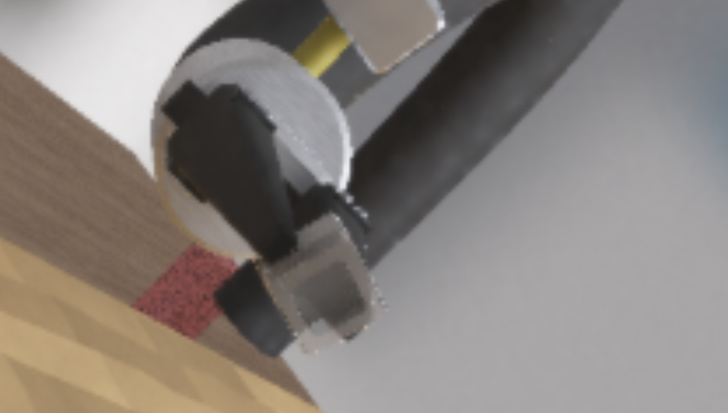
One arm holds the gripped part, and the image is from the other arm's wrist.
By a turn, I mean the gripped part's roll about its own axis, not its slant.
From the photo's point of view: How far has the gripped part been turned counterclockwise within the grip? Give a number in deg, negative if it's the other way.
-15
